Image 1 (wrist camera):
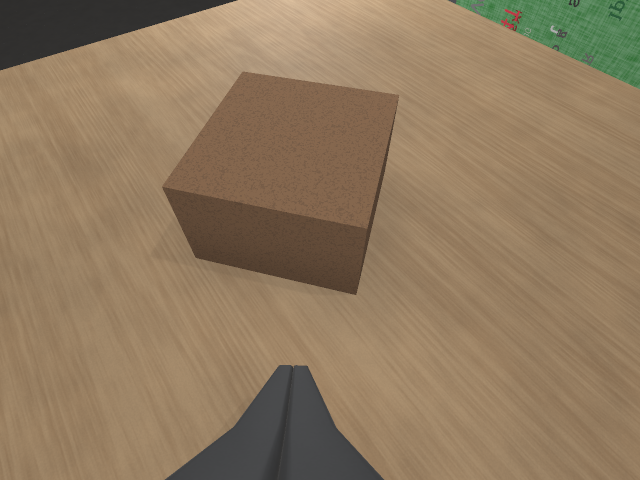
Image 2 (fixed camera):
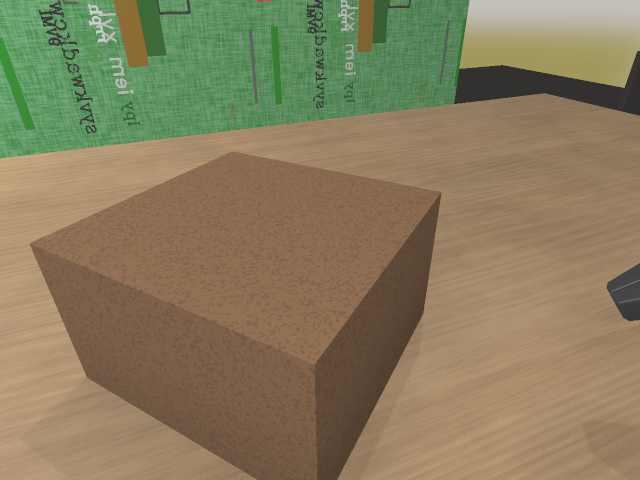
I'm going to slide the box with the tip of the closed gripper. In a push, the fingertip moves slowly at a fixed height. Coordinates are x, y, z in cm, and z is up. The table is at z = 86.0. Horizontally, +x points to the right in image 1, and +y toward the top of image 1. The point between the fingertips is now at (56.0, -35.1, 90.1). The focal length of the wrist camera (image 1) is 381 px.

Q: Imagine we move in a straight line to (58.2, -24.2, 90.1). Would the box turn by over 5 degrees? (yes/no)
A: yes

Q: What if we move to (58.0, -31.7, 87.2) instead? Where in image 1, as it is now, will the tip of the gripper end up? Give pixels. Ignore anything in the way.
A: (340, 319)

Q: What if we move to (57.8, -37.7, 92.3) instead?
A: (347, 438)

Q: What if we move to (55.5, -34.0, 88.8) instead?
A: (285, 354)

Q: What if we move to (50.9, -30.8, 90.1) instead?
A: (182, 274)

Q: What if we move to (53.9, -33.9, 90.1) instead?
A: (241, 340)

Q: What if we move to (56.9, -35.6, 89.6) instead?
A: (317, 390)
